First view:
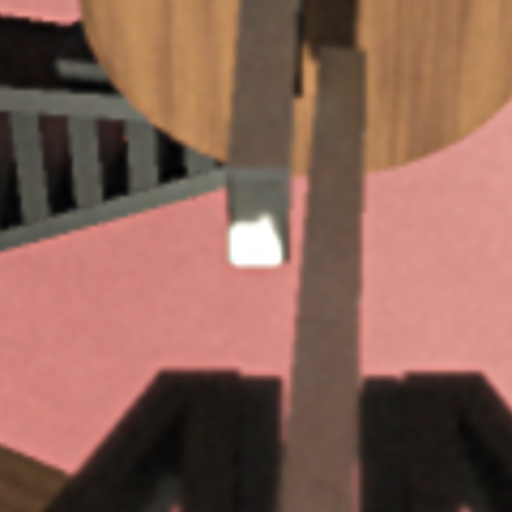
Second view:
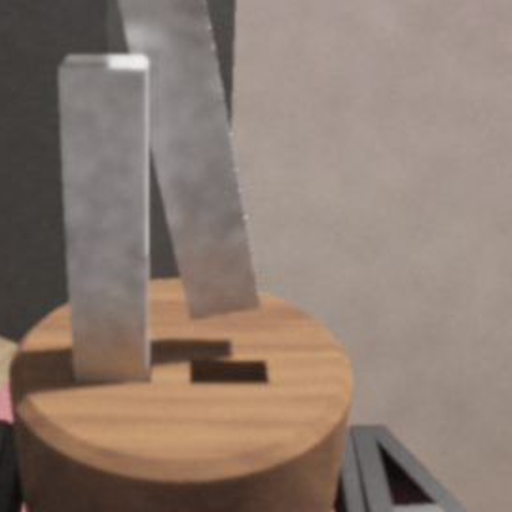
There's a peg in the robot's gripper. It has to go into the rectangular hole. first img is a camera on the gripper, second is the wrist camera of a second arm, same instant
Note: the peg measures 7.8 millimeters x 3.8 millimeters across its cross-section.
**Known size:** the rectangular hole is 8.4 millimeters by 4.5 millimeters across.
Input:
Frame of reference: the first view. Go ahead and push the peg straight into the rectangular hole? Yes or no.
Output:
No. Swing the peg's back end 12° to the far side, pivoting on its tip. Shift the peg 5 mm left. Then guide it straight in.
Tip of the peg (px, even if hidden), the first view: (342, 91)
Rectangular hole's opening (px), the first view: (275, 56)
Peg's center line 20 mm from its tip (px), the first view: (335, 220)
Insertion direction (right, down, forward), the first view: [-0.01, -0.51, 0.86]
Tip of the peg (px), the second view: (225, 307)
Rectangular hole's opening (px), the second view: (228, 371)
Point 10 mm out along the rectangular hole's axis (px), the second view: (232, 290)
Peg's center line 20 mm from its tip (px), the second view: (191, 138)
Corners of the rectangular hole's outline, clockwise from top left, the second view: (189, 360), (266, 360), (269, 384), (189, 383)
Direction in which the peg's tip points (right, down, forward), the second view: [0.19, 0.89, 0.40]
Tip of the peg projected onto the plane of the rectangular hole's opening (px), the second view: (223, 345)
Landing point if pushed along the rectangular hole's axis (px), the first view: (342, 53)
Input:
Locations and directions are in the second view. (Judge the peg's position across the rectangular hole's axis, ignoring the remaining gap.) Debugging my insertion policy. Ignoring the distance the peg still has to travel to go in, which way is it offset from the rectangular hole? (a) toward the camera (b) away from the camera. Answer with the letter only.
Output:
b
